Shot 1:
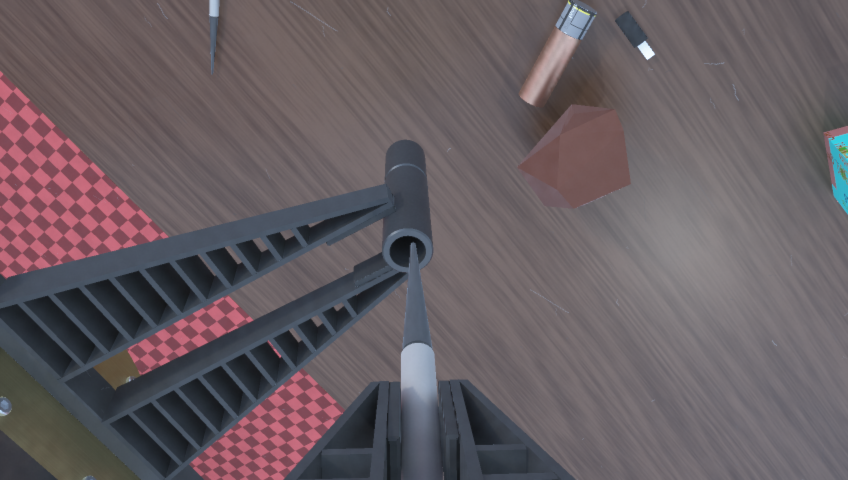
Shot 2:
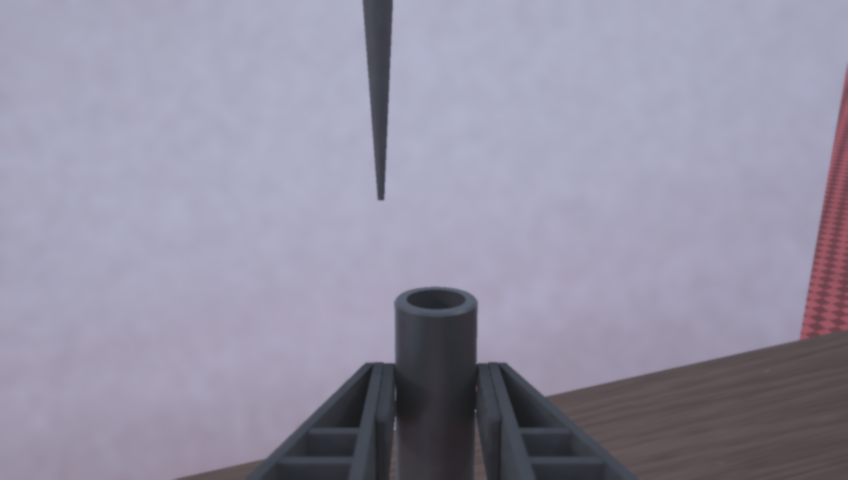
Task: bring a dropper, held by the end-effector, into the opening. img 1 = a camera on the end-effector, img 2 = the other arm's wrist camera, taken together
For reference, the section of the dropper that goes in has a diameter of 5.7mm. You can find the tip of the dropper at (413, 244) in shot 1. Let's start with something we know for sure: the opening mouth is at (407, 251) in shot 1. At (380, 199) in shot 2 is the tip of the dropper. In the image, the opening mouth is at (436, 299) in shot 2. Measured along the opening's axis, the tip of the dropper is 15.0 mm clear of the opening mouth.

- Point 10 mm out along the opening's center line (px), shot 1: (408, 272)
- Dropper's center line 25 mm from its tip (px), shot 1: (415, 306)
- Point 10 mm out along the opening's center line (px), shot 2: (436, 238)
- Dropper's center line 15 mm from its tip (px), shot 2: (379, 106)
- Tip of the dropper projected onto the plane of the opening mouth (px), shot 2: (382, 287)
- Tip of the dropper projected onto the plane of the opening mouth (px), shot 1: (412, 215)
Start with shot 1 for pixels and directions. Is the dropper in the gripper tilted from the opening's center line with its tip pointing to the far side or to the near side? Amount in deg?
0 degrees
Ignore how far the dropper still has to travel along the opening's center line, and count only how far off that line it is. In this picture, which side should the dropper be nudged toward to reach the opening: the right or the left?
It should be nudged toward the left.
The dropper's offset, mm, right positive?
1 mm
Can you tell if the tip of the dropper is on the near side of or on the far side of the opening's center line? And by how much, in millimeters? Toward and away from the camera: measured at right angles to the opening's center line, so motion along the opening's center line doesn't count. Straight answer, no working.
11 mm to the near side
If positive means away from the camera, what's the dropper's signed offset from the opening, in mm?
-11 mm
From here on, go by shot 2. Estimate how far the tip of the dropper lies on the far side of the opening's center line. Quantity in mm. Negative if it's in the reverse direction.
6
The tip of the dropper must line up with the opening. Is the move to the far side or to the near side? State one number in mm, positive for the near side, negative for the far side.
6
